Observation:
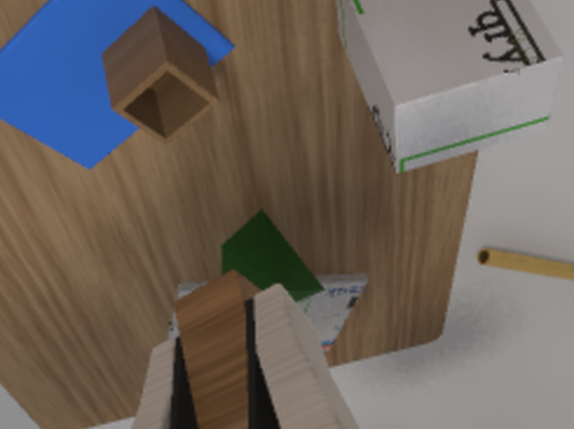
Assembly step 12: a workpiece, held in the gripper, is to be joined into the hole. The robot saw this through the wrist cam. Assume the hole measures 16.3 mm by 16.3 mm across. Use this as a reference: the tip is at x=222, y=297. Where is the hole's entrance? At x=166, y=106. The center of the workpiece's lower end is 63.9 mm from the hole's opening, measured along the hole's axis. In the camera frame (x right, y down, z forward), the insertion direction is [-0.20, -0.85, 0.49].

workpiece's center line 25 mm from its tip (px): x=247, y=399
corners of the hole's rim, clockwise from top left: x=122, y=109, x=167, y=70, x=210, y=103, x=165, y=139
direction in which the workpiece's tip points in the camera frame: [-0.20, -0.85, 0.49]
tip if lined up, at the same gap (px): x=214, y=310
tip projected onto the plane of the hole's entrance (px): x=172, y=90
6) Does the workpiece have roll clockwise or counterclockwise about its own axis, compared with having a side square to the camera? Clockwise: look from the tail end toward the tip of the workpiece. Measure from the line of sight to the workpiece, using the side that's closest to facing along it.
counterclockwise
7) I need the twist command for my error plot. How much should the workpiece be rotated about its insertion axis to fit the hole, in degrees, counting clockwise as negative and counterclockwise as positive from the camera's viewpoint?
8°
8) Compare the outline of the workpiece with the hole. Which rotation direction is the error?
Clockwise
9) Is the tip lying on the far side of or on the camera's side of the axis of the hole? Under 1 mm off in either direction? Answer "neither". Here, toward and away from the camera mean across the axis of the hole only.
camera's side
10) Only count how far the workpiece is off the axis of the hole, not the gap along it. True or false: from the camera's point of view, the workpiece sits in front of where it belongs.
True
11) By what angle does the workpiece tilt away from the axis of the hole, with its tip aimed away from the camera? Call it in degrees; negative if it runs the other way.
0
